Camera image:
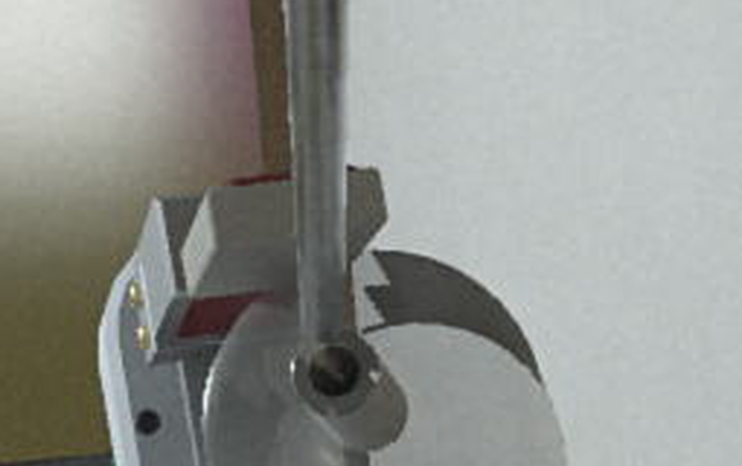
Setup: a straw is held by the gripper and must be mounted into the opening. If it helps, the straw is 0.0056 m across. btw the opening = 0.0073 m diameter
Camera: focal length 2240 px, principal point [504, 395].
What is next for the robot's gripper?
Tilt the straw's back end 9.5° left, pivoting on its leading end. Shift the straw 4.2 mm down in the image. Then guide it straight in.
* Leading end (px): [321, 323]
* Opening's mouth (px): [334, 371]
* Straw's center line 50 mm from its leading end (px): [320, 212]
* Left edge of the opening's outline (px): [308, 371]
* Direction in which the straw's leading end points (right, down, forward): [-0.08, 0.22, 0.97]
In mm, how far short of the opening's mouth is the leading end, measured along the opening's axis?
Can't tell exactly from nearly end-on: about 6 to 38 mm. A side view would help.
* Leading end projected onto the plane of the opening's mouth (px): [336, 342]
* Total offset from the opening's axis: 4.2 mm
